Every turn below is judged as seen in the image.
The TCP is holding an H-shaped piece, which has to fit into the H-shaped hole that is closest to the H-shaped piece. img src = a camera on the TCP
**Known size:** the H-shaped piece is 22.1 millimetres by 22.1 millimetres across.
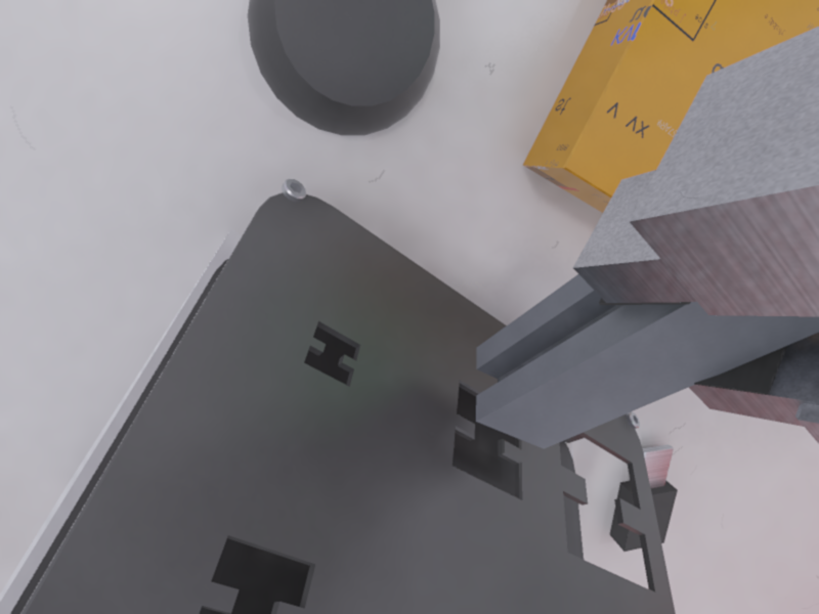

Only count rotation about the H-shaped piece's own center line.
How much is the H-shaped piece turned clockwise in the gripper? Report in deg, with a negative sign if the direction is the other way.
-8

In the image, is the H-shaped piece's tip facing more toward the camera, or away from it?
away
